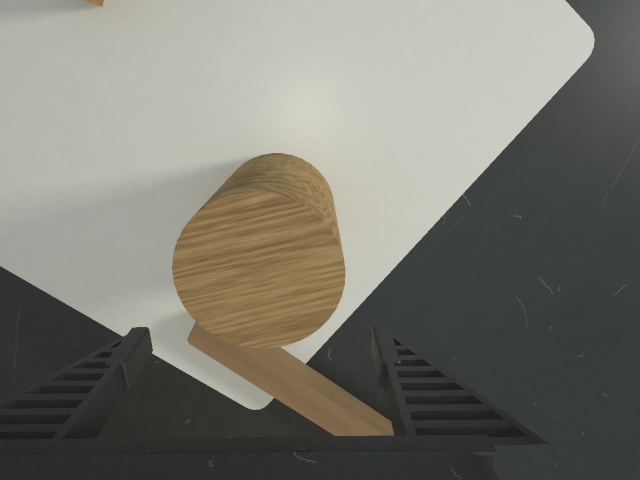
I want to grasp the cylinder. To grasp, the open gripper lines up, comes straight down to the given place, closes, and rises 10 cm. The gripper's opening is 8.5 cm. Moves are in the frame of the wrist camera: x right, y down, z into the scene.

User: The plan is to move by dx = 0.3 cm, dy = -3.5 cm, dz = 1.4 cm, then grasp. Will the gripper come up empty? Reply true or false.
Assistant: false

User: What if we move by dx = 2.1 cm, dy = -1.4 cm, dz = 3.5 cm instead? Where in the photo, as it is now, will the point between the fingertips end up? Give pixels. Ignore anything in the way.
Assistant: (316, 290)

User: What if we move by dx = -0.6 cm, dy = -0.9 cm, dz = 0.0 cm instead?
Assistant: (245, 314)

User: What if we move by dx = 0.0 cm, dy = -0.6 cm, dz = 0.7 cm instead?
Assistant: (264, 318)

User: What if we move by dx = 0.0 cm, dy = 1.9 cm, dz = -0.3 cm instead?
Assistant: (260, 391)
